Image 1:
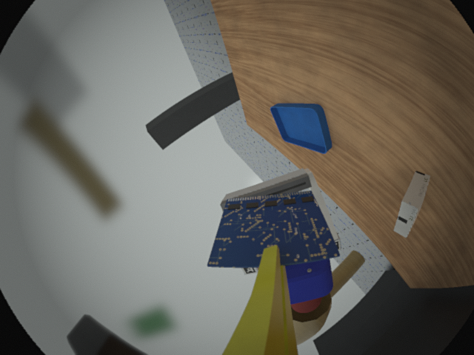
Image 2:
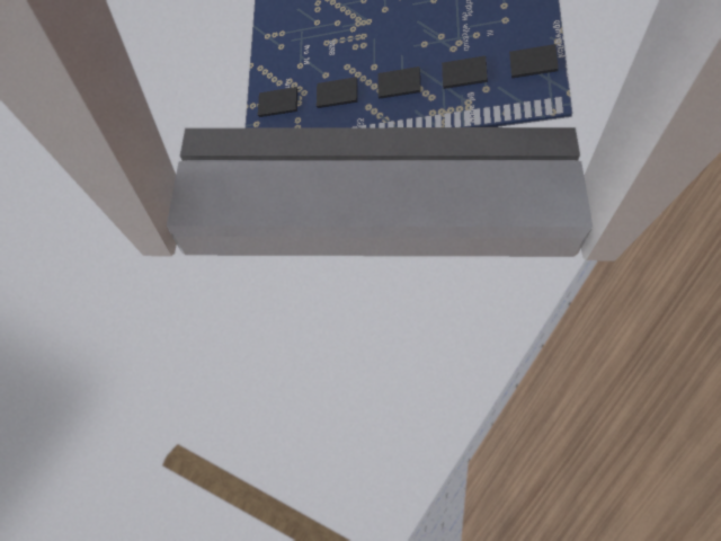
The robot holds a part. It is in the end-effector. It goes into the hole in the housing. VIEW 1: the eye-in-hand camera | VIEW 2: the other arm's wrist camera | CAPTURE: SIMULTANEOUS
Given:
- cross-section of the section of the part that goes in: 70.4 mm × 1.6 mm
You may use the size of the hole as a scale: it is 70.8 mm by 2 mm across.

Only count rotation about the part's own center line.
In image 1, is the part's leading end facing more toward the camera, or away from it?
away
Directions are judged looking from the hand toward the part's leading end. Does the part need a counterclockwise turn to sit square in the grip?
yes
